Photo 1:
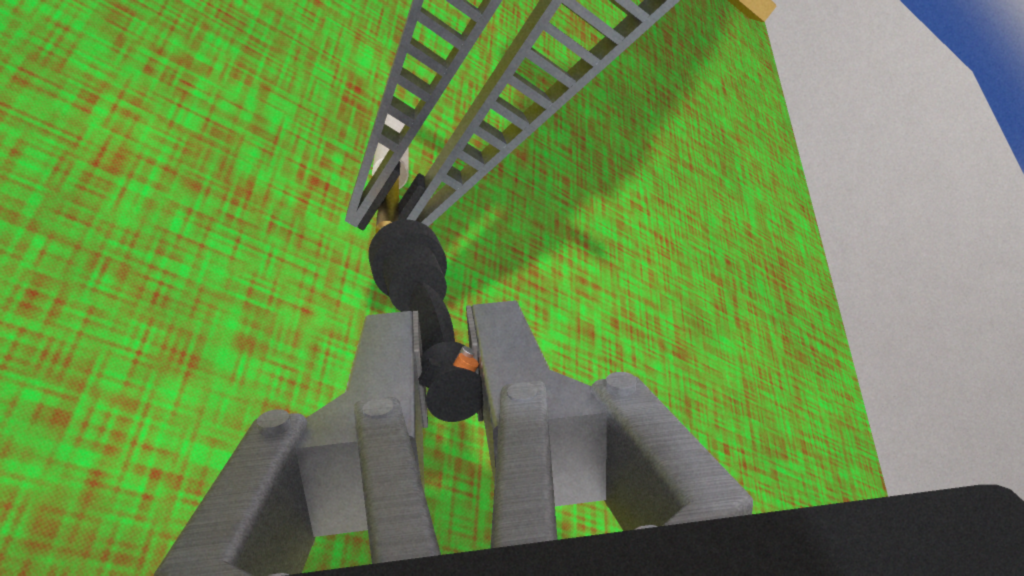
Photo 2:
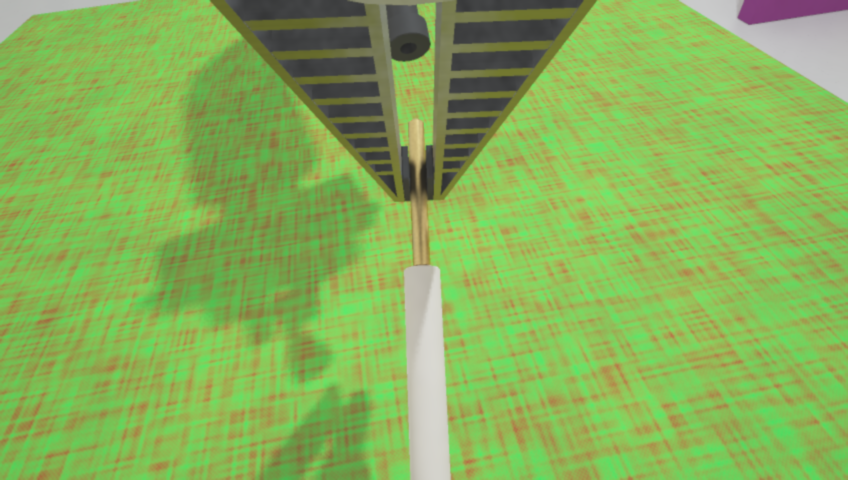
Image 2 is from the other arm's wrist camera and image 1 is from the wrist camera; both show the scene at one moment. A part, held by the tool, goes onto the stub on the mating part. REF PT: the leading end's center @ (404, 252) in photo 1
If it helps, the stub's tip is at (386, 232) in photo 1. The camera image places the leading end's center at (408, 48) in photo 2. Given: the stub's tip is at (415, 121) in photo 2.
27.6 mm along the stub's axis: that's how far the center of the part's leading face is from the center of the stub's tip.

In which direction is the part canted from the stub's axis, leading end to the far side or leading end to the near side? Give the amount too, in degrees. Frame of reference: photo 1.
1° to the near side

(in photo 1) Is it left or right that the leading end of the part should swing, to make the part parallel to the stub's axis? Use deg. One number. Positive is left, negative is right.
-8

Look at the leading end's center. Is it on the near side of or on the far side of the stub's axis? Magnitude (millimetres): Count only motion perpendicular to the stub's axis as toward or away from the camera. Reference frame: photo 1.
5.3 mm to the near side
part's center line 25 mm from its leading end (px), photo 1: (421, 298)
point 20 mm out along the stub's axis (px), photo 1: (384, 260)
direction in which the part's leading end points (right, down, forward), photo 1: [-0.27, -0.43, 0.86]
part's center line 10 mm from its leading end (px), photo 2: (404, 25)
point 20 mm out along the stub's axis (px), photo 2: (413, 76)
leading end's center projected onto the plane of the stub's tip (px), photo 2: (410, 112)
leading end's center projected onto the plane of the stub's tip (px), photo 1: (404, 215)
